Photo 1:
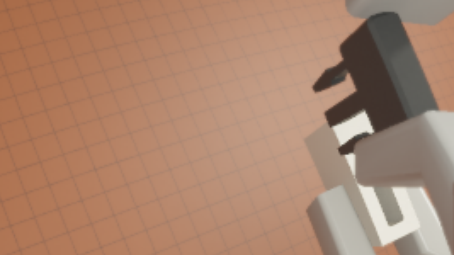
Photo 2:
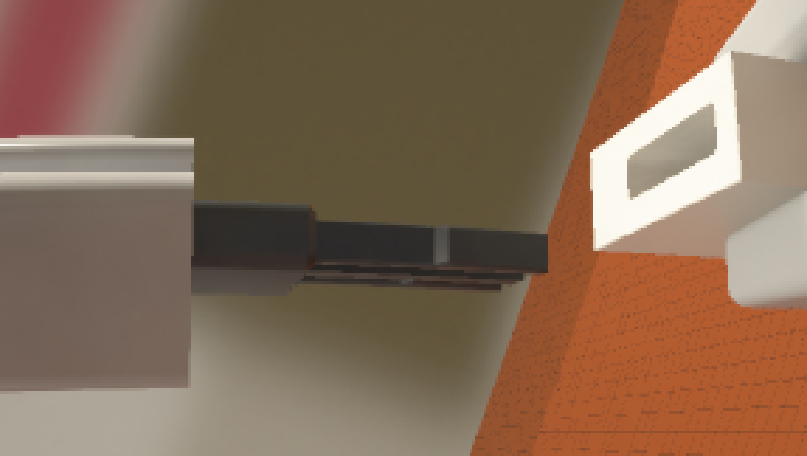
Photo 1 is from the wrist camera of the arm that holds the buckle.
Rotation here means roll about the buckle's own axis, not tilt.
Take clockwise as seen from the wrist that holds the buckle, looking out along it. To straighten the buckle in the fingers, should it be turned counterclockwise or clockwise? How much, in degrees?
21.5 deg clockwise
